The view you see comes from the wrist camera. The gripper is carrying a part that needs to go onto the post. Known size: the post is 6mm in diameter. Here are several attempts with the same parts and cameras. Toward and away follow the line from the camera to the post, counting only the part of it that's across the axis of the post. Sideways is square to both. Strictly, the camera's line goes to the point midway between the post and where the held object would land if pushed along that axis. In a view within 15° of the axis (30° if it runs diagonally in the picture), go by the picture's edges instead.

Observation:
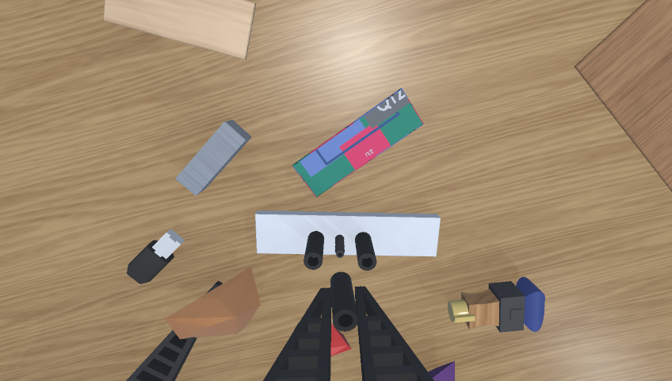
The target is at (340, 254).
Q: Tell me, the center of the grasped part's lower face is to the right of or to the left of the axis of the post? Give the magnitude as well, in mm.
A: 0 mm
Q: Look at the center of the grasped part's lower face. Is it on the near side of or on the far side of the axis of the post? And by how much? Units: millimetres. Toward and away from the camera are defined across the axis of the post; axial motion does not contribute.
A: 0 mm
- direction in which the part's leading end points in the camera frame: [-0.06, -0.27, 0.96]
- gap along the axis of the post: 30 mm

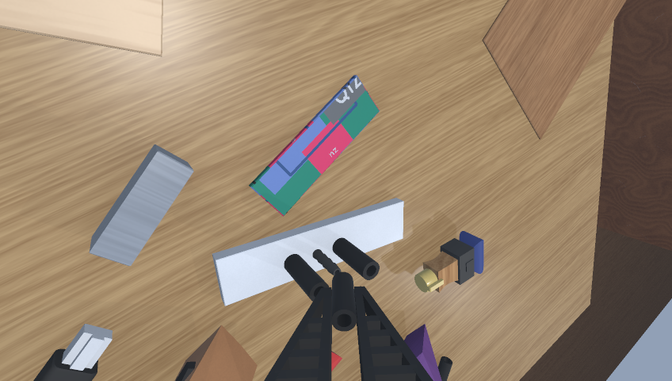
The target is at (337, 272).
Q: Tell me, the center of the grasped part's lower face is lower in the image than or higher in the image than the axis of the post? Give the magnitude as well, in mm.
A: lower, 1 mm
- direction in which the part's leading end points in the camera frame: [-0.01, -0.27, 0.96]
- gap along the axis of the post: 7 mm

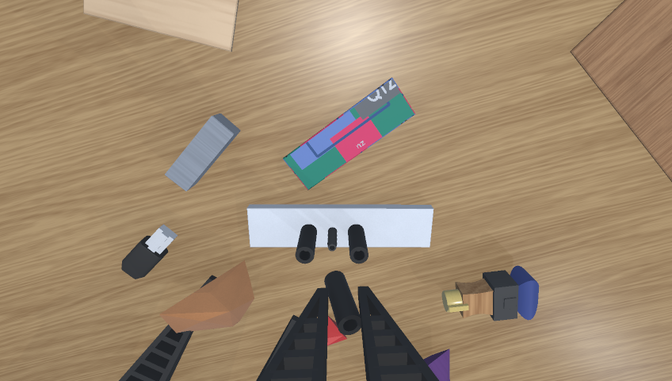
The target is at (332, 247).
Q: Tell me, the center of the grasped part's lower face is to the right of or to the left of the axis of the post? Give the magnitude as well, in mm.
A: right, 2 mm
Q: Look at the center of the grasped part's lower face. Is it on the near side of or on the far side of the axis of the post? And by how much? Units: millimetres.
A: far side, 1 mm
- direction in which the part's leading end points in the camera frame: [-0.23, -0.38, 0.90]
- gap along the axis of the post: 31 mm

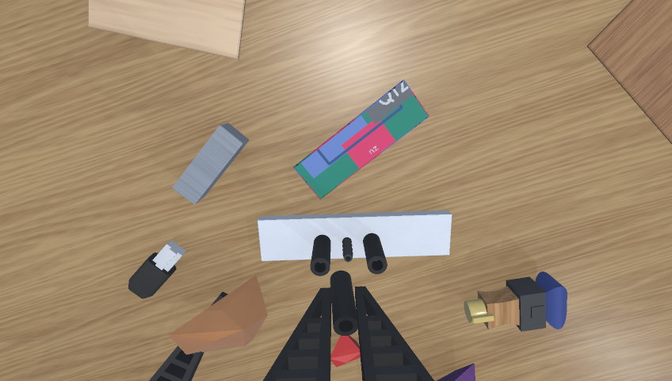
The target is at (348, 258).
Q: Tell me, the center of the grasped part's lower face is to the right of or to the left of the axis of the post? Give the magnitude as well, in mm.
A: left, 5 mm
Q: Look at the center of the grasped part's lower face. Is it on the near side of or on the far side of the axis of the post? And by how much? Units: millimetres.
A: far side, 1 mm
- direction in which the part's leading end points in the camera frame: [-0.07, -0.40, 0.92]
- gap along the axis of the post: 20 mm

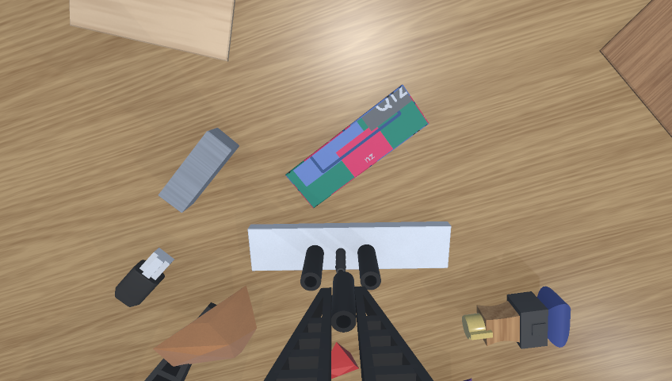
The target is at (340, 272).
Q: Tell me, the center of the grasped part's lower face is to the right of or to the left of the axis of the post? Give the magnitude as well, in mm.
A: right, 1 mm
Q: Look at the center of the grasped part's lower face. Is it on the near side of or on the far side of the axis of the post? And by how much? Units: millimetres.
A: near side, 1 mm
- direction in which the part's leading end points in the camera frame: [0.01, -0.30, 0.95]
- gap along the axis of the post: 10 mm

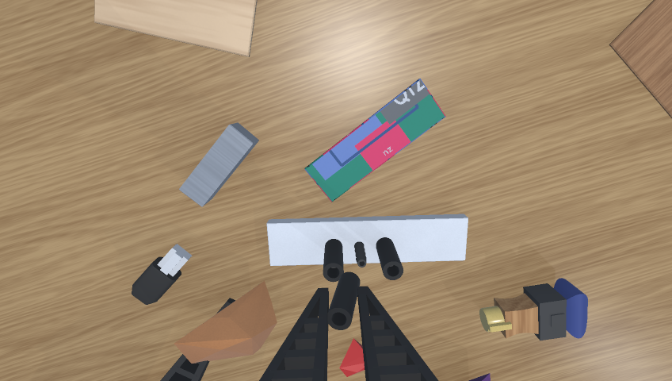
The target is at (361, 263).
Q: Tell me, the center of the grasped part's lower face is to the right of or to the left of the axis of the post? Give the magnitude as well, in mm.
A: left, 7 mm
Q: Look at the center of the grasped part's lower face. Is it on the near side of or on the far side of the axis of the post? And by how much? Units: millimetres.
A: far side, 3 mm
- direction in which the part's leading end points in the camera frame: [0.17, -0.25, 0.95]
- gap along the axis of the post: 12 mm

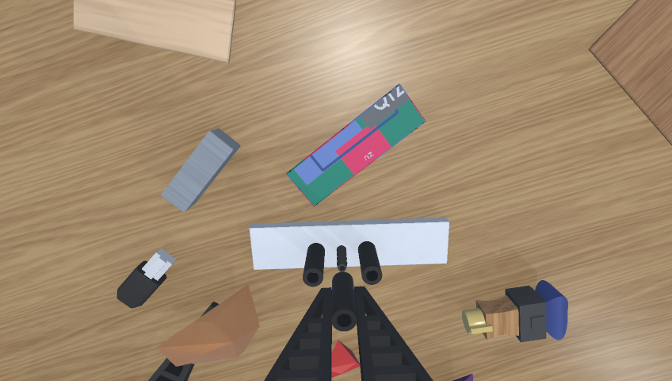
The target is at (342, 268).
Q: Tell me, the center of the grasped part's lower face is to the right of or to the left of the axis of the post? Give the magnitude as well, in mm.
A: 0 mm
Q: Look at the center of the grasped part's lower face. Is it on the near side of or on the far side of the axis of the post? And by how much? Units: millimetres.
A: 0 mm
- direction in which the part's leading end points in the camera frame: [-0.01, -0.27, 0.96]
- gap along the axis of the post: 13 mm

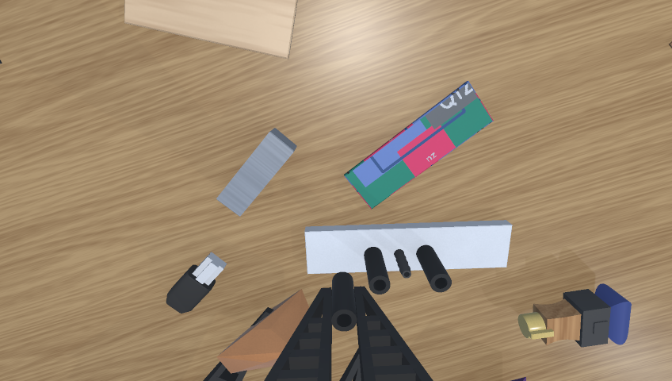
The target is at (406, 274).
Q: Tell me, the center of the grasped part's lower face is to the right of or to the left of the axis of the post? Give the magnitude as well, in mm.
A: left, 33 mm
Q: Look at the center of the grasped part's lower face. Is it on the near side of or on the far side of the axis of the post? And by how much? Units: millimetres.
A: near side, 7 mm
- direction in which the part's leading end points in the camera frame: [-0.01, -0.27, 0.96]
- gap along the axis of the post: 6 mm
